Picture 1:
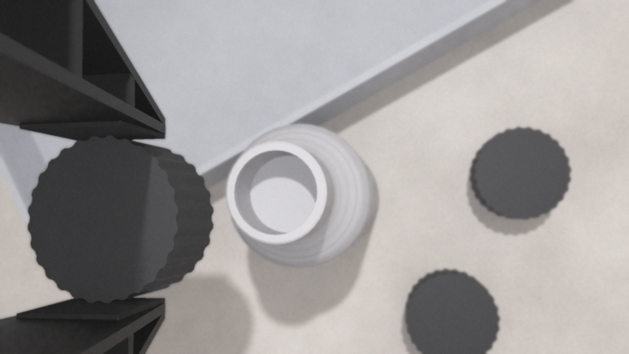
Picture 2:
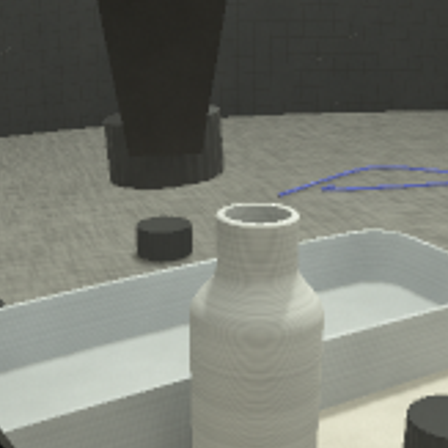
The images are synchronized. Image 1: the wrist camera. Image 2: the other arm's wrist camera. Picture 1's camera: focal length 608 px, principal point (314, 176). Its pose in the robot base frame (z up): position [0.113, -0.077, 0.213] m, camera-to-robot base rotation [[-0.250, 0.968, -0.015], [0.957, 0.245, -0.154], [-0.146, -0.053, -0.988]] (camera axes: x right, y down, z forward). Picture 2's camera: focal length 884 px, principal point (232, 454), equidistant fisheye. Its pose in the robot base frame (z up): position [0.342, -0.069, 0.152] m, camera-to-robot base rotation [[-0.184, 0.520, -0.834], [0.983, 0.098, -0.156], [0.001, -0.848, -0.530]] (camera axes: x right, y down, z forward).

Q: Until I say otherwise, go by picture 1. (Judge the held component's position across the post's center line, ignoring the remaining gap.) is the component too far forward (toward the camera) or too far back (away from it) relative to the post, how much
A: too far back, 23.6 mm

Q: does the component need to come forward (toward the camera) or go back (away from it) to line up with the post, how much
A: forward, 23.6 mm

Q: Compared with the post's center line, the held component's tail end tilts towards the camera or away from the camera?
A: Away

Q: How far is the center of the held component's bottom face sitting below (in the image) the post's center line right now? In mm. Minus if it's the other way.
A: +6.0

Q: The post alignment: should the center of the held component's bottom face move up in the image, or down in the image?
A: Up

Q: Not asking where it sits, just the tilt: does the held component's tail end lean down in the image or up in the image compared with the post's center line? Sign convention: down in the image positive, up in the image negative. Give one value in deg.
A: 0

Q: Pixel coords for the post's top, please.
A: (275, 192)

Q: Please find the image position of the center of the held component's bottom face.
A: (145, 218)

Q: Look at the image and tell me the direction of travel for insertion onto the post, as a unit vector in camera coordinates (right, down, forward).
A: [0.15, 0.05, 0.99]

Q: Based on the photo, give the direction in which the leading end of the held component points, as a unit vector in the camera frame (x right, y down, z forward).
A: [0.21, 0.06, 0.97]

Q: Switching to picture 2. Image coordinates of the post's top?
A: (257, 213)

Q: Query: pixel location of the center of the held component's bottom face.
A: (167, 174)

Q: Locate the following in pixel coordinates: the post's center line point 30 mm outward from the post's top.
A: (259, 103)

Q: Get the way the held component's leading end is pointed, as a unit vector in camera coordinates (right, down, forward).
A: [0.07, 0.85, 0.53]

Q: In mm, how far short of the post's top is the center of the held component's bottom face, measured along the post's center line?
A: 12.6 mm

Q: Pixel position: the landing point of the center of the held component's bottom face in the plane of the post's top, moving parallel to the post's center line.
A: (168, 221)

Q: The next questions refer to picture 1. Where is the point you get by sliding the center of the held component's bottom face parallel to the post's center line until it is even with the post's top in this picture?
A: (169, 217)
